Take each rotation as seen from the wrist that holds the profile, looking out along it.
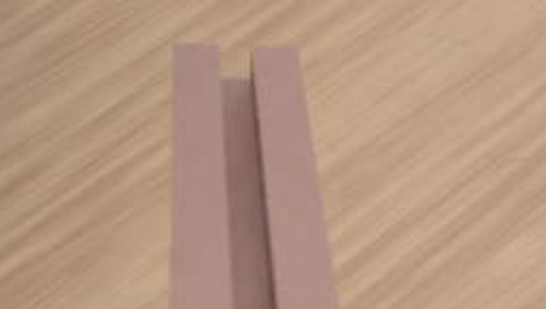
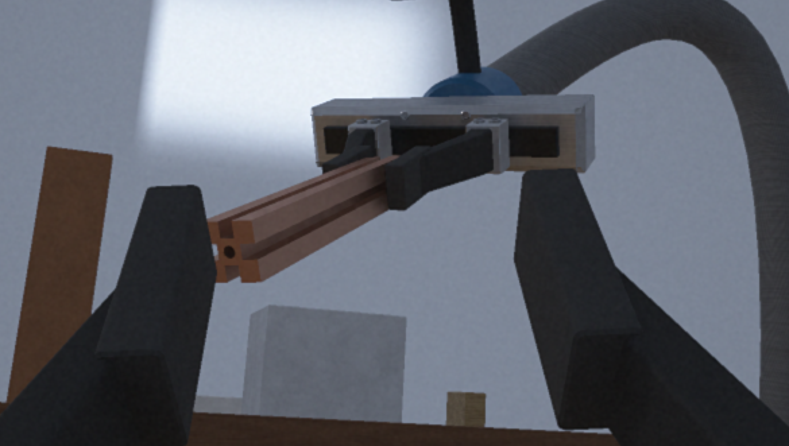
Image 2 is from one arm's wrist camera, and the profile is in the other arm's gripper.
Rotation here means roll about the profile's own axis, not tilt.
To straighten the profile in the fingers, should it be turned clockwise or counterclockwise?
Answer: Counterclockwise
